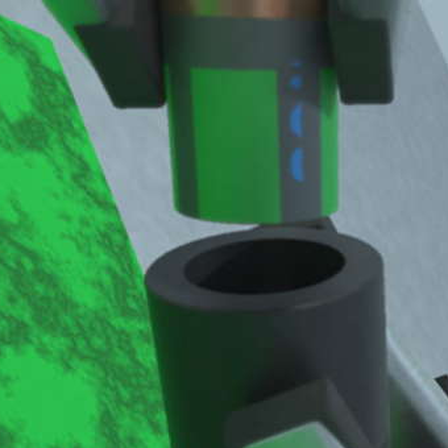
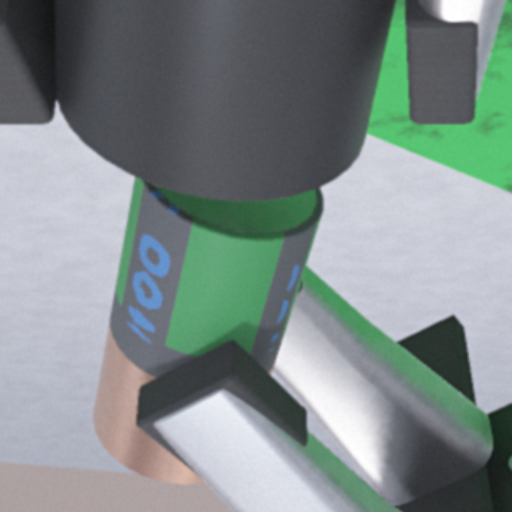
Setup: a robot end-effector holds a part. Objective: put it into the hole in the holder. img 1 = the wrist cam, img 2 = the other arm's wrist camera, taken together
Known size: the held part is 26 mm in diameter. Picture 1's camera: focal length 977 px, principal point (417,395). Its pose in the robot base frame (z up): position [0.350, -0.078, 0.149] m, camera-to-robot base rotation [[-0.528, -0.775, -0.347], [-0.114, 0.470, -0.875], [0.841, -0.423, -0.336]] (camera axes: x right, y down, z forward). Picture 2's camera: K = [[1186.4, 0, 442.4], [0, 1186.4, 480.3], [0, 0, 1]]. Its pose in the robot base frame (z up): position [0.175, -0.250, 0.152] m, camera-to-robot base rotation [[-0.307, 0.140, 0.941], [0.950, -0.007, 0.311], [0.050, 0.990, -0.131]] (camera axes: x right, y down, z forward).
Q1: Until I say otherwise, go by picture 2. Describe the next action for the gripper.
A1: Tilt the part's tail end 5 degrees right and 3 degrees away from the camera, pivoting on its leading end. Shift the part 3.5 mm left. Then slide it straight in.
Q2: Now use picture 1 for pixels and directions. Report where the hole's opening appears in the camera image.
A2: (265,264)
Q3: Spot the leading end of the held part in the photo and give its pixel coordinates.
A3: (257,208)
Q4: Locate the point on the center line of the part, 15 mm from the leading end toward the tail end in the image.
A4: (253,110)
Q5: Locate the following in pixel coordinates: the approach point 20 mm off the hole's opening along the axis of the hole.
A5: (253,145)
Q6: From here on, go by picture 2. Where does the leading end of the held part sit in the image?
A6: (233,178)
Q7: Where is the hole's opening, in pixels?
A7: (215,105)
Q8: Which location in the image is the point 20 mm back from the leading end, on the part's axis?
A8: (206,289)
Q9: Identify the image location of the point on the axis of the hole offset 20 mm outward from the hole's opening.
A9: (202,226)
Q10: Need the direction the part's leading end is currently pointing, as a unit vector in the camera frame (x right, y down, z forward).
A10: [0.32, -0.65, -0.68]
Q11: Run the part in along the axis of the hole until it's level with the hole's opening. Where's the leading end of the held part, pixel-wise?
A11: (242,111)
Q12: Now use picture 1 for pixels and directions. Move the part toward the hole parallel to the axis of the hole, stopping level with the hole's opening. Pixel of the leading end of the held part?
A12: (263,272)
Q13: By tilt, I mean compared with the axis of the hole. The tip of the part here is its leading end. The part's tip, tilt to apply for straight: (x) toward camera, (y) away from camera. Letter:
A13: y
